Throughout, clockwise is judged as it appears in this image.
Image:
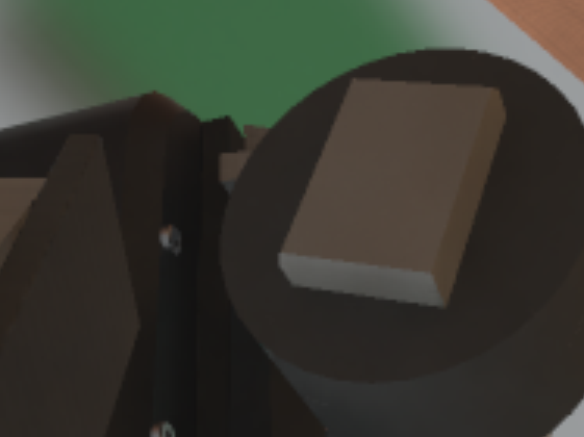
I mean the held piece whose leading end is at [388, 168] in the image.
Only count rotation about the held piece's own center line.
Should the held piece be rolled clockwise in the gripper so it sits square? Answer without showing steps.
no
